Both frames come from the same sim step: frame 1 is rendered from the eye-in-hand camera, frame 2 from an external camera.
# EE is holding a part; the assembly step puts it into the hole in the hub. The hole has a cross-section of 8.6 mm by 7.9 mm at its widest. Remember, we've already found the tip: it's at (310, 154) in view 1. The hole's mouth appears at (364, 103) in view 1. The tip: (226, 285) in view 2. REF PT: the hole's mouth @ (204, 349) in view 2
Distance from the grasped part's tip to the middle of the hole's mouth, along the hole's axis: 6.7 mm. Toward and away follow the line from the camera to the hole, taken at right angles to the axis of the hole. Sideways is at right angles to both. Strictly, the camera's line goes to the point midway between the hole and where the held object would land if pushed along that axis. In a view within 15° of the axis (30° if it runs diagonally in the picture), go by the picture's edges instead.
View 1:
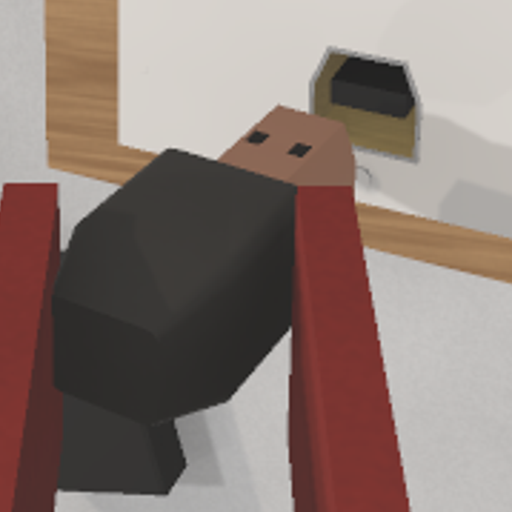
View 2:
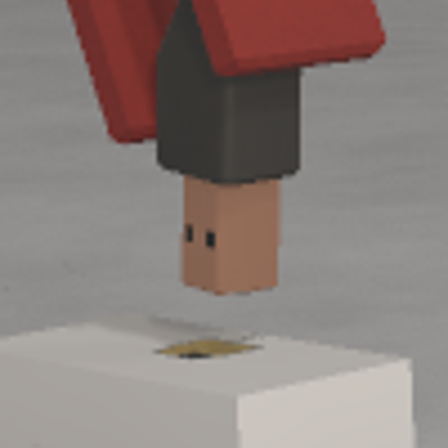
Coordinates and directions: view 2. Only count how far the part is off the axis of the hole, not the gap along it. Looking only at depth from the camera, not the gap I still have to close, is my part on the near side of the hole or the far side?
It's on the near side.
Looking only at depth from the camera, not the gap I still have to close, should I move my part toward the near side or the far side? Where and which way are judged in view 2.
Toward the far side.
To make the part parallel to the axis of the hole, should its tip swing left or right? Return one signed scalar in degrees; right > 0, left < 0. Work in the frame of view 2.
4
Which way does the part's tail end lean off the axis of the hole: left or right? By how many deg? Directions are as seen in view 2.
Right, 4°
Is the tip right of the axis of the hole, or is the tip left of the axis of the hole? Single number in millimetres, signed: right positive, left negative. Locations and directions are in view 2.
3
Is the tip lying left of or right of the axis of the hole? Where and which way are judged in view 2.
Right
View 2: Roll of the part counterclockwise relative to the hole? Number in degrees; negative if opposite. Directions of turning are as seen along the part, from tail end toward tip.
0
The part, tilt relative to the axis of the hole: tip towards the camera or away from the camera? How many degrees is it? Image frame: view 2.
Away, 5°
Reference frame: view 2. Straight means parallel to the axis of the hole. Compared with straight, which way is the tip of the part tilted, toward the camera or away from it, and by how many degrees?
Away from the camera, 5°
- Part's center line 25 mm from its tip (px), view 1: (141, 321)
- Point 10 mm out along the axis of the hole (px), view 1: (322, 160)
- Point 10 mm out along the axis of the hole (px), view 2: (199, 254)
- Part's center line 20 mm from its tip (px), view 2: (228, 93)
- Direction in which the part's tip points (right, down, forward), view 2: [-0.02, 0.94, 0.35]
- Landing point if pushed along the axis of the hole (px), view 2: (230, 349)
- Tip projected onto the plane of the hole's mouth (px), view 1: (338, 116)
